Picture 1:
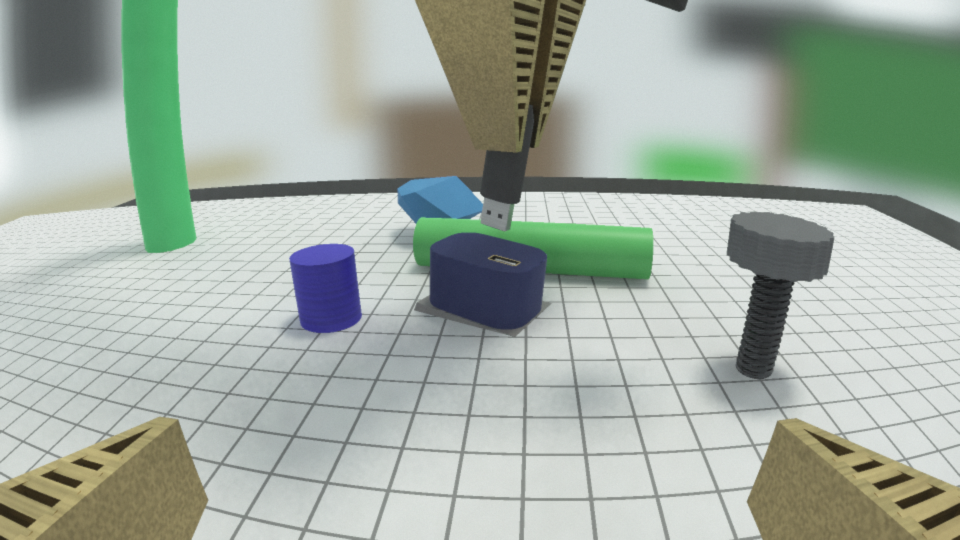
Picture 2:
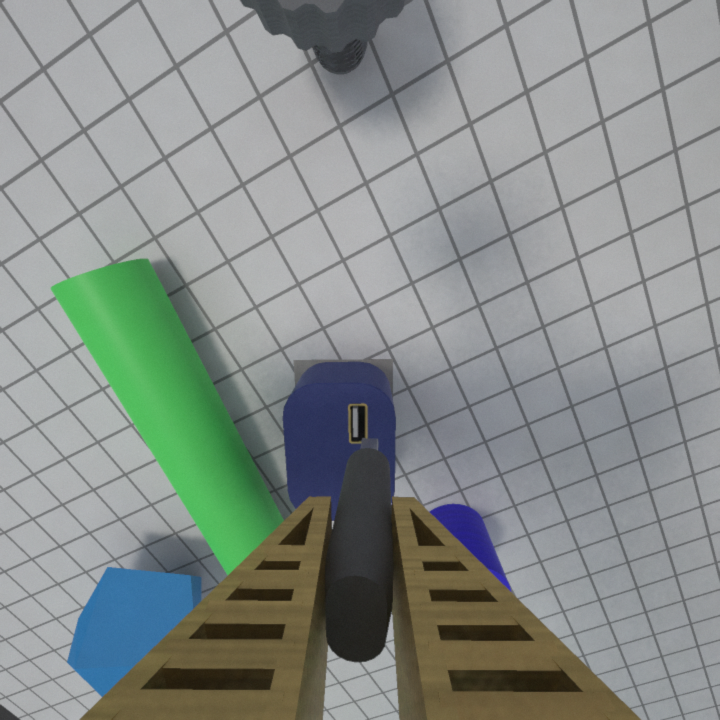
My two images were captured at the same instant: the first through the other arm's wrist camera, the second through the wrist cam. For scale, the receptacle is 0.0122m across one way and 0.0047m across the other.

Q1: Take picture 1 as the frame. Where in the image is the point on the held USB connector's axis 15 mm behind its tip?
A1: (500,191)

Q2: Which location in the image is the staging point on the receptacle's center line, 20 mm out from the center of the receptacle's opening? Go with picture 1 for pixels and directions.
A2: (507,215)

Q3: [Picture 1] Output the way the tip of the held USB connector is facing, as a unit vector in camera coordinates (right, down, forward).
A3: [-0.14, 0.91, 0.39]

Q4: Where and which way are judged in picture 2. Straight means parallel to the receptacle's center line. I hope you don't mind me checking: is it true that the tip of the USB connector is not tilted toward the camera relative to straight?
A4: Yes

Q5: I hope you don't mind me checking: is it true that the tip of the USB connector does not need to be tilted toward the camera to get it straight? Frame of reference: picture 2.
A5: No

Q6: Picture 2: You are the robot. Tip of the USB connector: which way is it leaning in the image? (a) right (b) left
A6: a

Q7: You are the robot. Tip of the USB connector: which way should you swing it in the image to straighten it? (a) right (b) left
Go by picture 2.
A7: b

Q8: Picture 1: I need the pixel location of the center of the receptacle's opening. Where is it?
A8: (504,260)

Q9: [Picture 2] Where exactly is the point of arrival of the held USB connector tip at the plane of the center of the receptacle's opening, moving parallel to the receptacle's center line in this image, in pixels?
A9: (369,434)

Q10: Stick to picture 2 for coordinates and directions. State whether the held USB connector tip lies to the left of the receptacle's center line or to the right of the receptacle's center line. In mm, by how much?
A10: Right, 3.6 mm

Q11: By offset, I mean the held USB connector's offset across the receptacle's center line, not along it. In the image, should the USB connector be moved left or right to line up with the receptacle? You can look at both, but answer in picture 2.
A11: Left

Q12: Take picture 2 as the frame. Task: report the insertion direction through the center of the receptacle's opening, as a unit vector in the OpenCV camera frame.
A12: [0.02, -0.24, 0.97]

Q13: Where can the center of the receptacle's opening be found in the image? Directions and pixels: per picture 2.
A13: (358,423)

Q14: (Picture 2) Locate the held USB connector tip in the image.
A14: (369,458)

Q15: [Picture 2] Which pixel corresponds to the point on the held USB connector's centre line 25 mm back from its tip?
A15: (365,511)

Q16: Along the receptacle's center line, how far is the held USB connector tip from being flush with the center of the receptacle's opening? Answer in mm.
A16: 15.2 mm

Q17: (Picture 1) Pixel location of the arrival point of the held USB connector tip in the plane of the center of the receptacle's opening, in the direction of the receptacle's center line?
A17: (492,261)

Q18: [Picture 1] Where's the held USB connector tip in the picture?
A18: (495,226)

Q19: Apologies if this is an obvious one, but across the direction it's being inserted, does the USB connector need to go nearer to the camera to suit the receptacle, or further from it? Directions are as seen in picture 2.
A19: nearer

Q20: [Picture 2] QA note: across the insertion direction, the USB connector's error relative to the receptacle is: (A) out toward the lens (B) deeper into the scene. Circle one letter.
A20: B

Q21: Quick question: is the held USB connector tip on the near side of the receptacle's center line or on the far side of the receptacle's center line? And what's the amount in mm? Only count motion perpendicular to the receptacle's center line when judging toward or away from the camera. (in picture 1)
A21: Near side, 1.5 mm

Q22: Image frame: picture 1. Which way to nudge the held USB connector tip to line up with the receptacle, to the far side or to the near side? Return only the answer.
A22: Far side
